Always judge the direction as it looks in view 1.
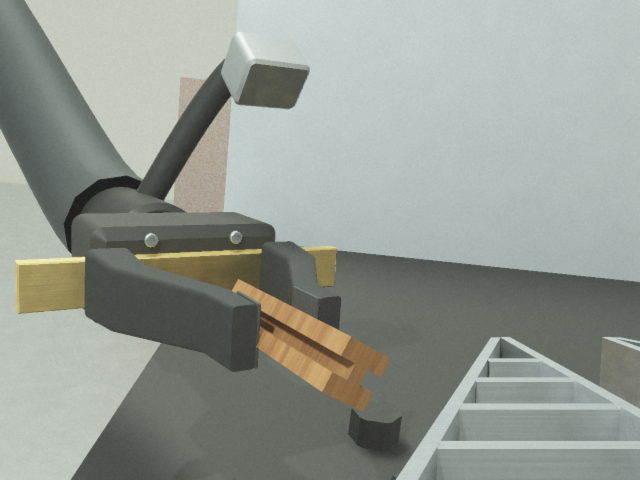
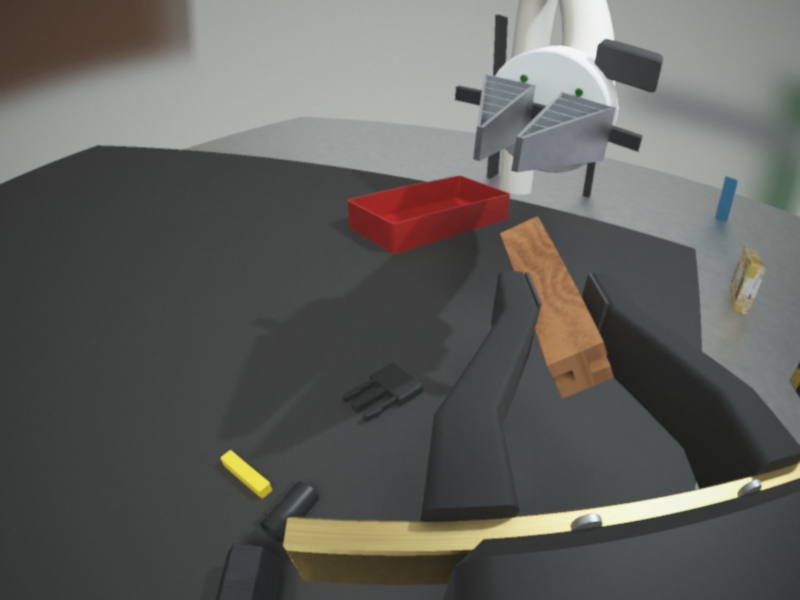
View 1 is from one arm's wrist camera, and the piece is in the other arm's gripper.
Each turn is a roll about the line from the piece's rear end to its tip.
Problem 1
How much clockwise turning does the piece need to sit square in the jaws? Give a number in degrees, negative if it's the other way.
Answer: -30

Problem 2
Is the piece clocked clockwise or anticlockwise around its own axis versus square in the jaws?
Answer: Clockwise

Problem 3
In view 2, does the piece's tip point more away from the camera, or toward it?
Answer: Away

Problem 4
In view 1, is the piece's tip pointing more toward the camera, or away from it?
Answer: Toward
